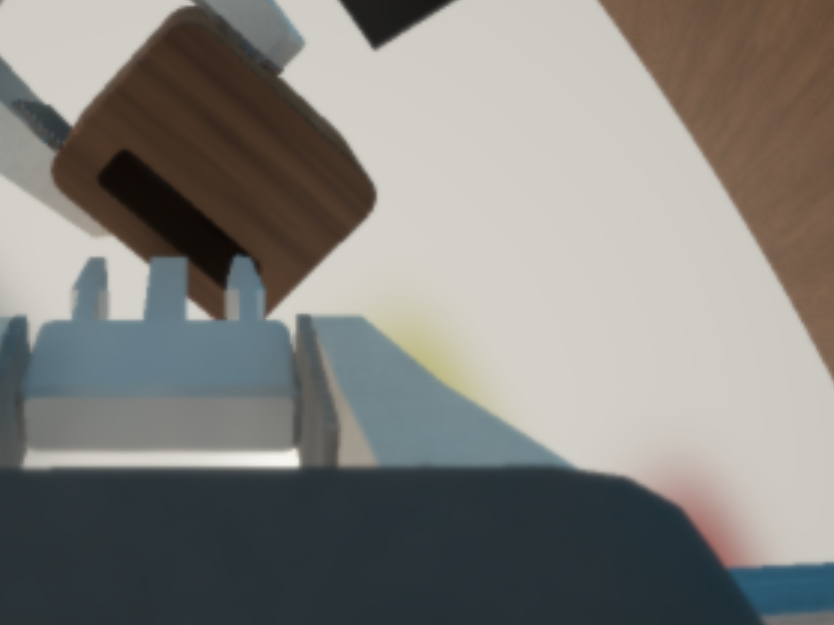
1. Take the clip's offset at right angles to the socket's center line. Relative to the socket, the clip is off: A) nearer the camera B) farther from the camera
B
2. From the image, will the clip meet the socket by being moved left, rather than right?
No
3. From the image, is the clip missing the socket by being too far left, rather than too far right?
Yes
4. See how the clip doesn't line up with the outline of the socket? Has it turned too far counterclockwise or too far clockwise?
counterclockwise
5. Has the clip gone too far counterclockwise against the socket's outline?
Yes
